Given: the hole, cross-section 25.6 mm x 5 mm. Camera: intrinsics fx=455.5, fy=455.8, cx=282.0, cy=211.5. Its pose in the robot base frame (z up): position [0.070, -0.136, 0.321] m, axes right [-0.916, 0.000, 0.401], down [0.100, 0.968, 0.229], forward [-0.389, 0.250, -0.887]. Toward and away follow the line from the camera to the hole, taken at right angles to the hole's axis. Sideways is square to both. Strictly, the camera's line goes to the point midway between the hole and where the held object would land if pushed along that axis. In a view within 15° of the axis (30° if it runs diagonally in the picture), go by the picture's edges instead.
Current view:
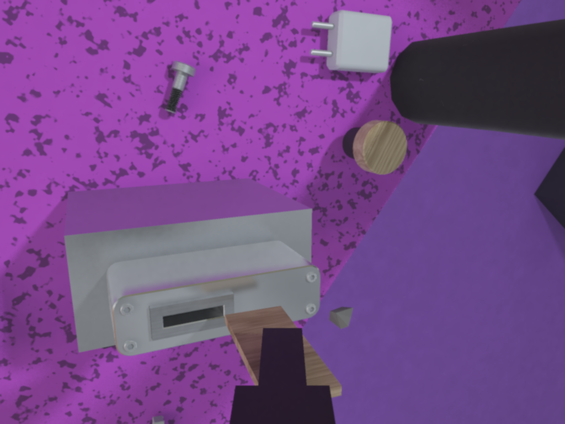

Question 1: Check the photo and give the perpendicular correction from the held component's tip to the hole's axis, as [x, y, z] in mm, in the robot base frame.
[22.5, 1.7, 0.0]
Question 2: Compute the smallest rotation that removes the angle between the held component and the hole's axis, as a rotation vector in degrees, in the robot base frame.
[1, -4, 0]
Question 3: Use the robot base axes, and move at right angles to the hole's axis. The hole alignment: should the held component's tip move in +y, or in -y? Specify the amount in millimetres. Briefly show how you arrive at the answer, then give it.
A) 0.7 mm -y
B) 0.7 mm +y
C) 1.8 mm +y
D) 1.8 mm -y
Move right ≈ -20.7 mm, along [-0.88, -0.47, 0.00]
Move away from the camera ≈ -9.0 mm, along [-0.47, 0.88, 0.00]
y: -20.7 × -0.47 + -9.0 × 0.88 = 1.8 mm
=> C
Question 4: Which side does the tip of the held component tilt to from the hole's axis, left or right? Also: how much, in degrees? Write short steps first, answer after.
Tip at (253, 313)
10 mm back along its center line: (260, 325)
If it were straight, that would be at (261, 324)
The difference has a component of 1.7 px left
At about 2.55 px/mm, that's 1.7 / 2.55 = 0.7 mm
Its back end leans asin(0.7 / 10) = 4° that way, so its tip points right
=> 4° right
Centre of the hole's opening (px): (194, 316)
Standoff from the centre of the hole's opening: 10.6 mm
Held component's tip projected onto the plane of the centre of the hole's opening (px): (244, 303)
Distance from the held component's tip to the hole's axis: 22.5 mm
